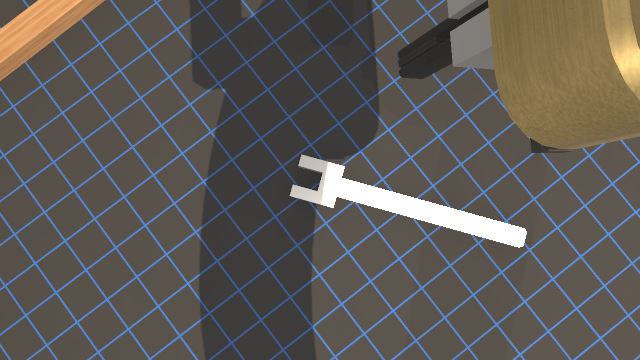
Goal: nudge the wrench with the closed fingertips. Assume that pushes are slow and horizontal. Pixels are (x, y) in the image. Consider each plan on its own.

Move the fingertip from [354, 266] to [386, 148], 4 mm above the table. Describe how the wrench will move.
It slides, and turns clockwise by about 30° (seen from above).

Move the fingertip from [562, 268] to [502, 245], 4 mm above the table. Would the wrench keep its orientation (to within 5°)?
Yes.

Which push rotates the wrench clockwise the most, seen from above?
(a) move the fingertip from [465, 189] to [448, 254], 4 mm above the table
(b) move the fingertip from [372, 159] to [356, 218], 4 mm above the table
(a)

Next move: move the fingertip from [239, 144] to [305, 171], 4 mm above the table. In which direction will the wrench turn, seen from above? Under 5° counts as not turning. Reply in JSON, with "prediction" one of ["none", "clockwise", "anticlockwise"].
{"prediction": "none"}

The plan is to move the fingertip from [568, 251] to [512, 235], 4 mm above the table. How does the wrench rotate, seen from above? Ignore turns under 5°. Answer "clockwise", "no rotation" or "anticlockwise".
no rotation

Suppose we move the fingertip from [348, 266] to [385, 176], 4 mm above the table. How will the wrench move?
It slides, and turns clockwise by about 20° (seen from above).

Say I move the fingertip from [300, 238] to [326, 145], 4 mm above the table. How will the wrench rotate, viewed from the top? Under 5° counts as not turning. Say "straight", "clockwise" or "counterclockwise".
clockwise

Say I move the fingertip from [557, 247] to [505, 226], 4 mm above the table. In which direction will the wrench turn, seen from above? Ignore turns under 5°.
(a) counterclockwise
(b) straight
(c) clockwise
b
